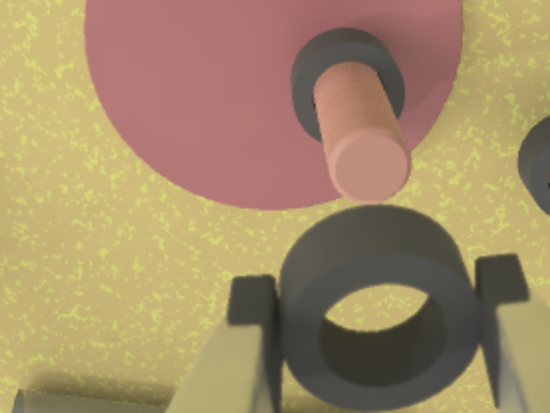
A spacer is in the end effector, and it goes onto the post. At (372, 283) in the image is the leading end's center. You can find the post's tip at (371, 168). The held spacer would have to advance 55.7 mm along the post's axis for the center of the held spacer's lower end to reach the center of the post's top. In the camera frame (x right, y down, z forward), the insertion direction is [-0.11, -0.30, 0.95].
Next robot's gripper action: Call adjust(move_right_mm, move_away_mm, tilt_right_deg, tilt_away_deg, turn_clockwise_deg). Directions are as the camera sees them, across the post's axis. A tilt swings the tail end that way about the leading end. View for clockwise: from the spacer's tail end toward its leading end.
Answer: adjust(5.7, 6.5, 1, -2, 0)
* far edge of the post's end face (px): (379, 199)
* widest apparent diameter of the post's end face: 73 px
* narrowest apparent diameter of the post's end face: 65 px
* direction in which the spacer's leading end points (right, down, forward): [-0.10, -0.34, 0.93]
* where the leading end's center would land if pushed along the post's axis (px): (339, 150)
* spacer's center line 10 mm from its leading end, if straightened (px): (380, 317)
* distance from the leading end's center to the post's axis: 8.7 mm
